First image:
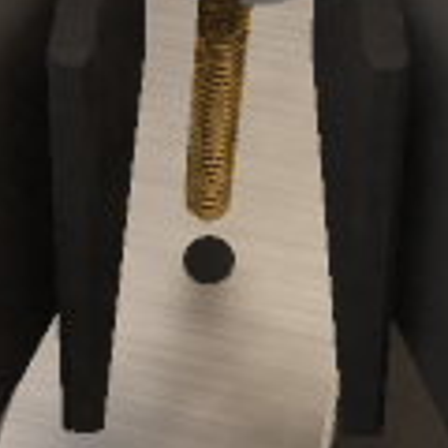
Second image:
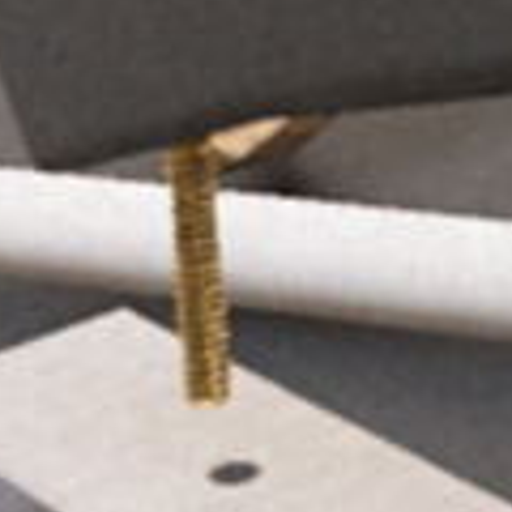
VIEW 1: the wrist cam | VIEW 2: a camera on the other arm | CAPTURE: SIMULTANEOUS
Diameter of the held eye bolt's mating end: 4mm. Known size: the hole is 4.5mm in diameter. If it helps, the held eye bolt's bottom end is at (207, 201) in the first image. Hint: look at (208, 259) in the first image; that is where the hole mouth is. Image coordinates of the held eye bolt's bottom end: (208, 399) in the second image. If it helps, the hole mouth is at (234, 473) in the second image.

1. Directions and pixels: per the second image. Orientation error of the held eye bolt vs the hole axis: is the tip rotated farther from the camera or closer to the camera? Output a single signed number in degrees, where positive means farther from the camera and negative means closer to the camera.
-2
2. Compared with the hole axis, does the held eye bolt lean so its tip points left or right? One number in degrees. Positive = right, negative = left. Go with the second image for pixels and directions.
-2
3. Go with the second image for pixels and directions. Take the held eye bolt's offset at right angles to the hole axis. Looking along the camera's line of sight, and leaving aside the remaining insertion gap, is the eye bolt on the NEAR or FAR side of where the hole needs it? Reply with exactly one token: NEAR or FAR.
FAR
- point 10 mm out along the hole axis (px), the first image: (208, 198)
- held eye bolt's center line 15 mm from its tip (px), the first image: (216, 98)
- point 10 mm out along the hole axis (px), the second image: (221, 360)
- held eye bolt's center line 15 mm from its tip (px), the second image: (194, 220)
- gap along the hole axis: 6.2 mm
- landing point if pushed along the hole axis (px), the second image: (216, 468)
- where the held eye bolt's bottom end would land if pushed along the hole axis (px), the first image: (207, 239)
